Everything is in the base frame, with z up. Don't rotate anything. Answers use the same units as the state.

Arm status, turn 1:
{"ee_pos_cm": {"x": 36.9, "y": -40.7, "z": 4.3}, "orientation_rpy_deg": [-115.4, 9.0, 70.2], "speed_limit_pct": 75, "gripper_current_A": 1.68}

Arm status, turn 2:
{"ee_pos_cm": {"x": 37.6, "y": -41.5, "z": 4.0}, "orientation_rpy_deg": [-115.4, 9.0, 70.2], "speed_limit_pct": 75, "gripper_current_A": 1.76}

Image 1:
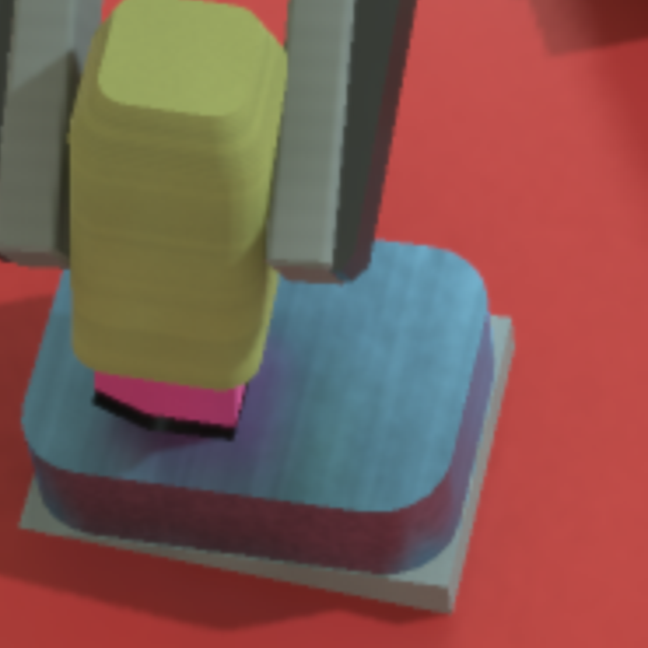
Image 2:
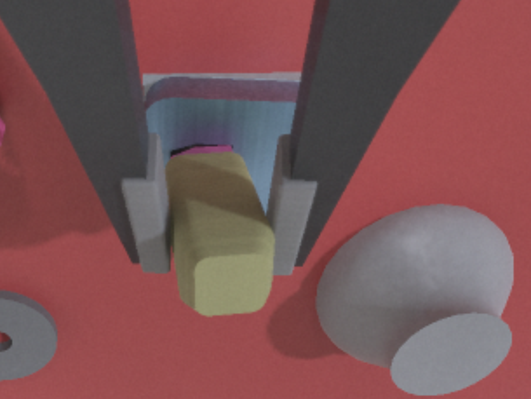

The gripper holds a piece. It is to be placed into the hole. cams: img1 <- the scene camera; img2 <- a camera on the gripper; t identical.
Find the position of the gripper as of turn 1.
{"x": 36.9, "y": -40.7, "z": 4.3}
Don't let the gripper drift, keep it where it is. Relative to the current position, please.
{"x": 0.0, "y": 0.0, "z": 0.0}
